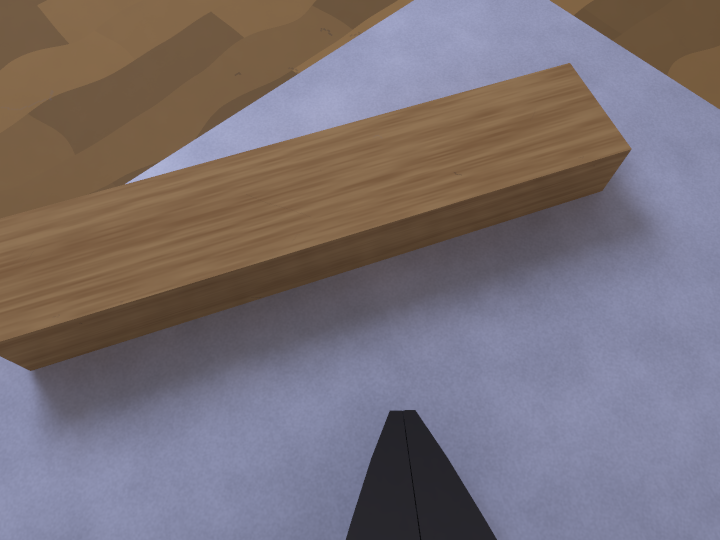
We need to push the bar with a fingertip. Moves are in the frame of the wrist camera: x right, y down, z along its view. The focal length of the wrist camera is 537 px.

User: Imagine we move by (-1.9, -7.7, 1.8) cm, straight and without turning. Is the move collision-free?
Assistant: No

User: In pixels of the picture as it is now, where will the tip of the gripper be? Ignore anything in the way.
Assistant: (327, 127)

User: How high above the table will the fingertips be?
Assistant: 2.7 cm

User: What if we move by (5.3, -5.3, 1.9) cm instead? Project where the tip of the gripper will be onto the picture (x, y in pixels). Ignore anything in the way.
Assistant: (589, 217)
